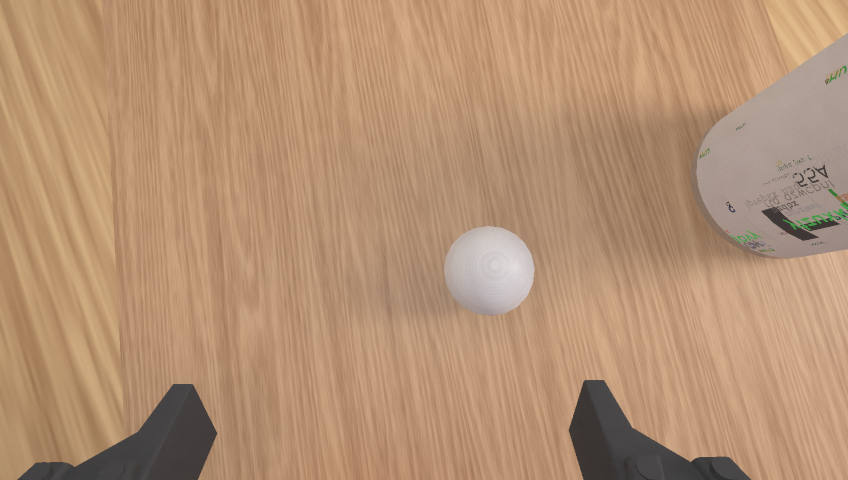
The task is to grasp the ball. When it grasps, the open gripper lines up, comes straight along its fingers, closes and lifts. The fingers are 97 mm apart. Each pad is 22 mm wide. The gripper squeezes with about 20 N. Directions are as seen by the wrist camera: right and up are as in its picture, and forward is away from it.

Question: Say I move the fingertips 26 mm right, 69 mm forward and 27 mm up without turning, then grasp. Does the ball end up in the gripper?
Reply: Yes.

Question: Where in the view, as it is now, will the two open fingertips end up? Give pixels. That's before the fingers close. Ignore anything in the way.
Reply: (350, 282) and (581, 280)

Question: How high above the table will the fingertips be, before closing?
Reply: 17 mm
